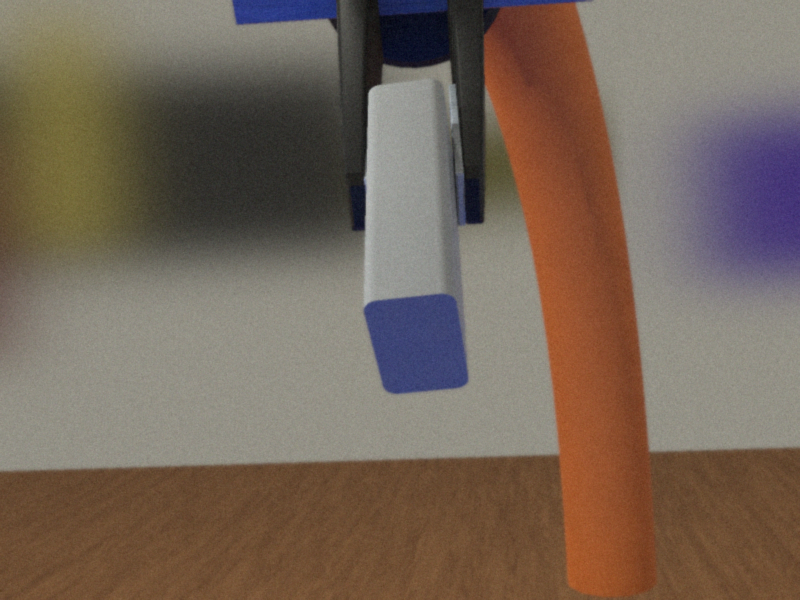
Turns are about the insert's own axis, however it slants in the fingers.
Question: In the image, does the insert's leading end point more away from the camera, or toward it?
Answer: toward
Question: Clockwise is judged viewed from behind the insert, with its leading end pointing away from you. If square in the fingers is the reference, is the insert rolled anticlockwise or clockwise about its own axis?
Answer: clockwise
